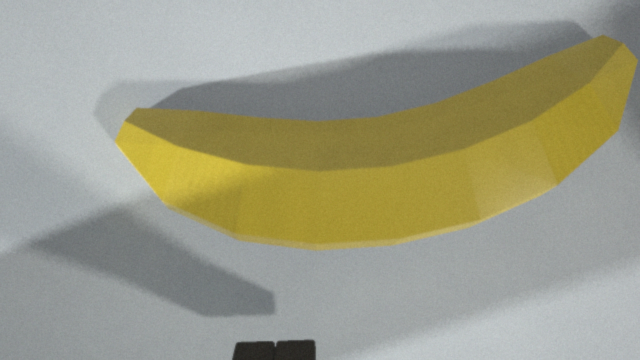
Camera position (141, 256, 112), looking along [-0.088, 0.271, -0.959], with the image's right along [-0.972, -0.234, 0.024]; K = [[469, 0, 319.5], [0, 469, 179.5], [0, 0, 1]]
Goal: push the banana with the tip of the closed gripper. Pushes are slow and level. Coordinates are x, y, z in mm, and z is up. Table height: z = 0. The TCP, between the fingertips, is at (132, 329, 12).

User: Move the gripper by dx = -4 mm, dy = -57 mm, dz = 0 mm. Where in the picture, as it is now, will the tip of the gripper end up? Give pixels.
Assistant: (347, 133)

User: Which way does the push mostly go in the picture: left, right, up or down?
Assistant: up

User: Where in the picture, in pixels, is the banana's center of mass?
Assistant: (382, 163)

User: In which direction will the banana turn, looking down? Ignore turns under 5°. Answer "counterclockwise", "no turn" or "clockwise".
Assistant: clockwise
